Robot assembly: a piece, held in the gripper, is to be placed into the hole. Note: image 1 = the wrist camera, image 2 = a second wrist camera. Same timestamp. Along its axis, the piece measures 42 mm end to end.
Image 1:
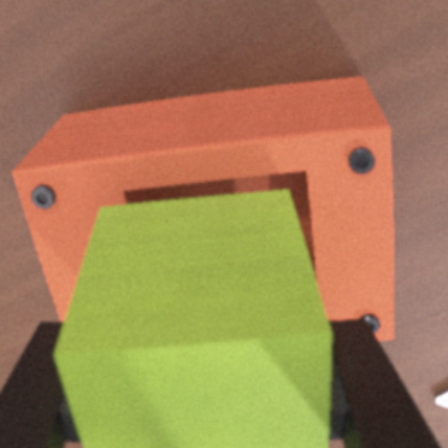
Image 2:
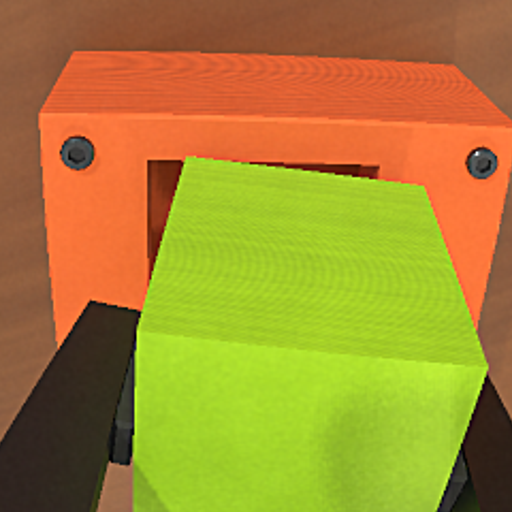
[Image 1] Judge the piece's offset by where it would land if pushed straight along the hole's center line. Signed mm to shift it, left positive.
-3.9 mm
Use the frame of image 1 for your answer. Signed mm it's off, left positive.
3.9 mm
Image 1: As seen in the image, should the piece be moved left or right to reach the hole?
Right
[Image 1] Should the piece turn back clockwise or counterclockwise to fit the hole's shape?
counterclockwise
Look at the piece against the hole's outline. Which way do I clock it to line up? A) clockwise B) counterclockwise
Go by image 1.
B
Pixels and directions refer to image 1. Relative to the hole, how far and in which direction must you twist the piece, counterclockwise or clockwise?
Twist it 4° counterclockwise.
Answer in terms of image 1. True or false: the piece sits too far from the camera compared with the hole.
True
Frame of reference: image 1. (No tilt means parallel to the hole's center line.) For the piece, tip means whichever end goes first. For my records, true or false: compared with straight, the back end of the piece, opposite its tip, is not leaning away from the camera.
True
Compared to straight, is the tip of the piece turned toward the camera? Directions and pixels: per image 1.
No
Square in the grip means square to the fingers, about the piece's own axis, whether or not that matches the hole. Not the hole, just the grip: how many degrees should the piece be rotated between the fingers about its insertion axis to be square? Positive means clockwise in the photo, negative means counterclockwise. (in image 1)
5°
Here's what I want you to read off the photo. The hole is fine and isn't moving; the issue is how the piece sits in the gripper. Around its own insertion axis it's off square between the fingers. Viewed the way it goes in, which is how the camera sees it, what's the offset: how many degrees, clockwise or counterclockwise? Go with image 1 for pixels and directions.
5 degrees counterclockwise
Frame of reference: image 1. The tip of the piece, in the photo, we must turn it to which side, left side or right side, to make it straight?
right
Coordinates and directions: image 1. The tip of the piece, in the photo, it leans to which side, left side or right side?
left
